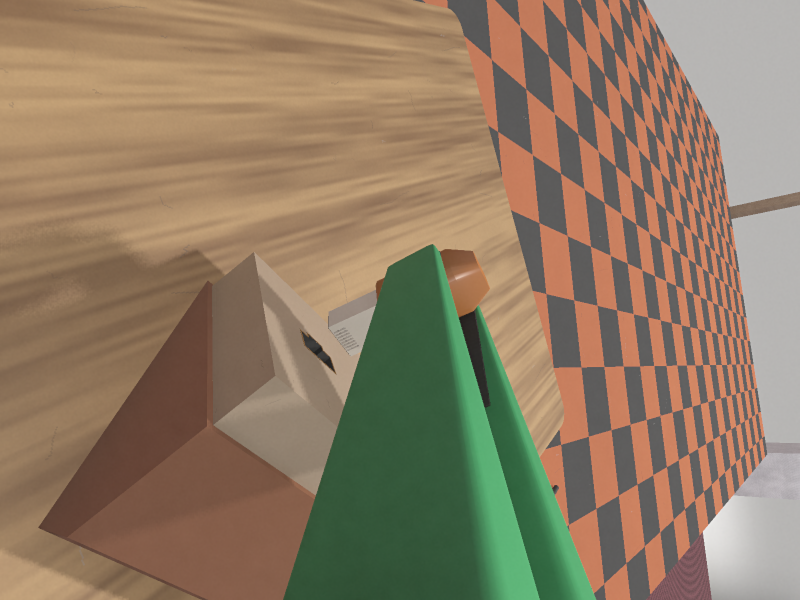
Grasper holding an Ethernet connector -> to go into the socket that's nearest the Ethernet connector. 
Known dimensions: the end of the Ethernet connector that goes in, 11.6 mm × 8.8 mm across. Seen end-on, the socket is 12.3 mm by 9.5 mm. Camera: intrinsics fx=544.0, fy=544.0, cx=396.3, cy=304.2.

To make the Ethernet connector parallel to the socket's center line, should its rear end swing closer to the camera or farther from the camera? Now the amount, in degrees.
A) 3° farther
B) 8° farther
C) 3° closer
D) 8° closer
B

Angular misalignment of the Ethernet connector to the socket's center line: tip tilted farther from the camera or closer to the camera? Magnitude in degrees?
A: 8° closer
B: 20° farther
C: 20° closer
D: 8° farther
D

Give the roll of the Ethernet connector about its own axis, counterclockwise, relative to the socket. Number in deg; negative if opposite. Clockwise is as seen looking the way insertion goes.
0

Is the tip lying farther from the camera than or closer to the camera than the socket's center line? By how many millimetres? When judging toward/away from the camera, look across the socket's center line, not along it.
closer, 0.1 mm

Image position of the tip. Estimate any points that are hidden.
(339, 334)

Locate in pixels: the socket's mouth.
(318, 351)

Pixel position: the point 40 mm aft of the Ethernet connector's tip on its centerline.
(477, 271)

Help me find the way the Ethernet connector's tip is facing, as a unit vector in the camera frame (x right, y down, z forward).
[-0.89, 0.40, 0.21]

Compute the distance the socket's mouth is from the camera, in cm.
14.7 cm

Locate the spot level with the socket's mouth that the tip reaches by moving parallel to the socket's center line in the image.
(317, 351)
